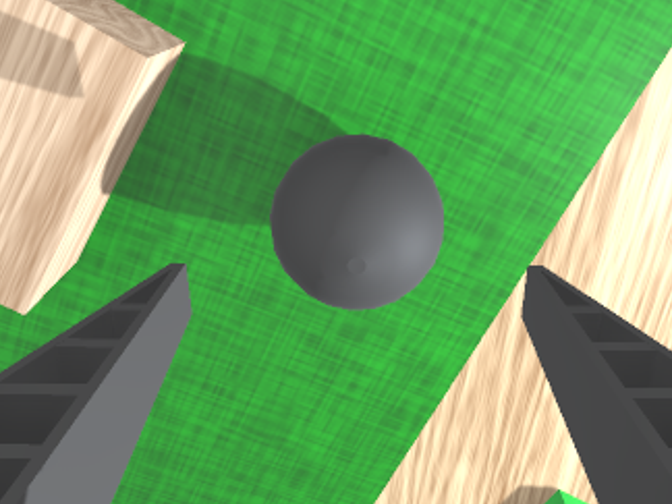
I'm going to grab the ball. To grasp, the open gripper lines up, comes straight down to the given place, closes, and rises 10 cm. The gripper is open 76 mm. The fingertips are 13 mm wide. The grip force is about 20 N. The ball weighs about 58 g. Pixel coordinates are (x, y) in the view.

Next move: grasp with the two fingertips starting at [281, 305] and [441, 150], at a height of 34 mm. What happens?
It's held firmly, and lifts cleanly.
